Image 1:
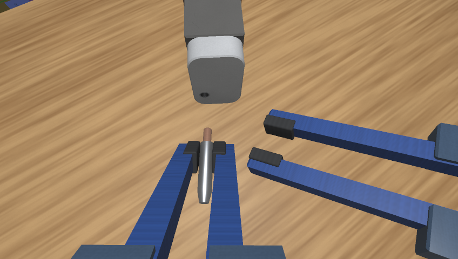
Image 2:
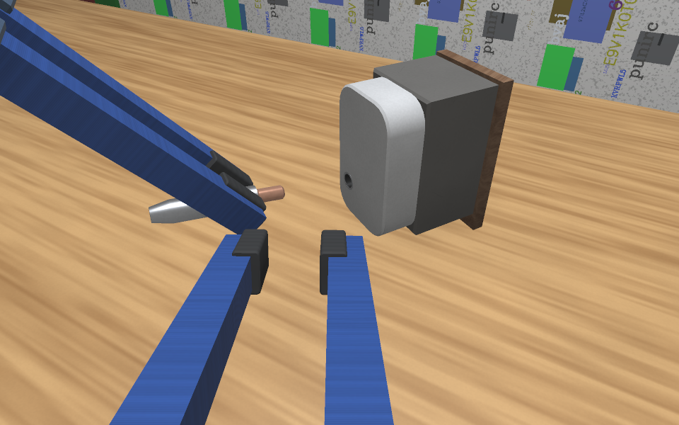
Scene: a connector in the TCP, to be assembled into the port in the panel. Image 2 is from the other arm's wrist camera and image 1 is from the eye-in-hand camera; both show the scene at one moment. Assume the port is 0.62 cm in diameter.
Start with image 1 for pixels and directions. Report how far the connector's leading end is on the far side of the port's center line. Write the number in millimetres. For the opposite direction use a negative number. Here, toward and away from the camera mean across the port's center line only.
-5.6
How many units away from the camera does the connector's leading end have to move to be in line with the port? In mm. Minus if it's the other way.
5.6
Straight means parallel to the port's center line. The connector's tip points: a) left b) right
b
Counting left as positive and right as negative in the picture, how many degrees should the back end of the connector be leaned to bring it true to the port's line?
-4°
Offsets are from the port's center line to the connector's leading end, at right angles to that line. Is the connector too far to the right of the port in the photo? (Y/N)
Y
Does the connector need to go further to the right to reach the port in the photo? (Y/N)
N
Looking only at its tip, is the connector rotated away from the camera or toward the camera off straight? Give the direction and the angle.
Away from the camera, 5°
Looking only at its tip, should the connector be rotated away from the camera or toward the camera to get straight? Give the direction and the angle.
Toward the camera, 5°
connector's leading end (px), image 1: (207, 128)
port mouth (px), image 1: (204, 94)
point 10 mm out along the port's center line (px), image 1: (204, 106)
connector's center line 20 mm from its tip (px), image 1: (206, 156)
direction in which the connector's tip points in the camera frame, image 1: [0.00, -0.89, 0.46]
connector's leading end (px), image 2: (283, 191)
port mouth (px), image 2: (348, 180)
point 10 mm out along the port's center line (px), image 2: (327, 187)
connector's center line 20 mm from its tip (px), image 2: (232, 200)
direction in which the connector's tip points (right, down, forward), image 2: [0.91, -0.18, 0.38]
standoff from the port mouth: 30.0 mm
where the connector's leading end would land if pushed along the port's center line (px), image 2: (350, 171)
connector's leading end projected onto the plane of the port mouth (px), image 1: (206, 90)
